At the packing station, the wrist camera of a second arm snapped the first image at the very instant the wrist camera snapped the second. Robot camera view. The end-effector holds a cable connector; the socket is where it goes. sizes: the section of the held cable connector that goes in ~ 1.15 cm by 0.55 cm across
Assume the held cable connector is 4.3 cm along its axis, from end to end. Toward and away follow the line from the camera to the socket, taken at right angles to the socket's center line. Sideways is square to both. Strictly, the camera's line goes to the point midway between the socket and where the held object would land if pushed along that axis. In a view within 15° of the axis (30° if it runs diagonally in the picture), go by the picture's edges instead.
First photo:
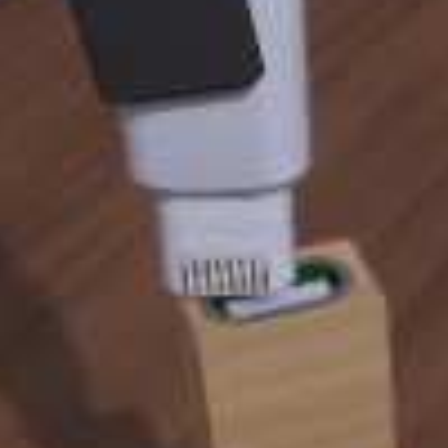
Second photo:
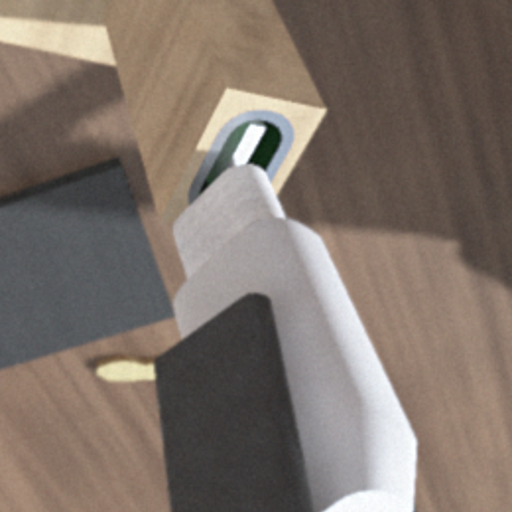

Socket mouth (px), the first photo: (277, 289)
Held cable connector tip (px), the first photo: (230, 278)
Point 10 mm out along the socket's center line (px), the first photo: (267, 194)
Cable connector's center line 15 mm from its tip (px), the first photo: (217, 129)
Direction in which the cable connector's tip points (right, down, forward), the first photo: [-0.02, 0.85, 0.53]
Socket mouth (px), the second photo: (239, 167)
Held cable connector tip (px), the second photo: (219, 205)
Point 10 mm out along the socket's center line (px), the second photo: (262, 228)
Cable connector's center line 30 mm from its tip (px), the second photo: (297, 411)
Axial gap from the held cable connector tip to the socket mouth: 1.7 mm
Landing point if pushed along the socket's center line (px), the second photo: (215, 195)
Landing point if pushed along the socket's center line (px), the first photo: (232, 294)

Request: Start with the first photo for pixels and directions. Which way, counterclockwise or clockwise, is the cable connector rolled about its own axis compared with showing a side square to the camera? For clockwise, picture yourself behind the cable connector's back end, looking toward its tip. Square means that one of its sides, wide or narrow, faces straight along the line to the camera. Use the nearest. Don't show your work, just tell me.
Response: Clockwise

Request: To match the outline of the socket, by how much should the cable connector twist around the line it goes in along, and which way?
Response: Anticlockwise, 20°.

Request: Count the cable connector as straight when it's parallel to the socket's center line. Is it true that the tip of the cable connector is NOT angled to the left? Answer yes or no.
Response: no

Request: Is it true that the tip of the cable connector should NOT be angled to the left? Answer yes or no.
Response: yes

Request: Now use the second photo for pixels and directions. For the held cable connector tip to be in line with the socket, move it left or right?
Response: Right

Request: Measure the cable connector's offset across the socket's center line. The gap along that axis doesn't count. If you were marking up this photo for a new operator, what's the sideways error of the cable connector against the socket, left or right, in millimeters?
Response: Left, 3.2 mm
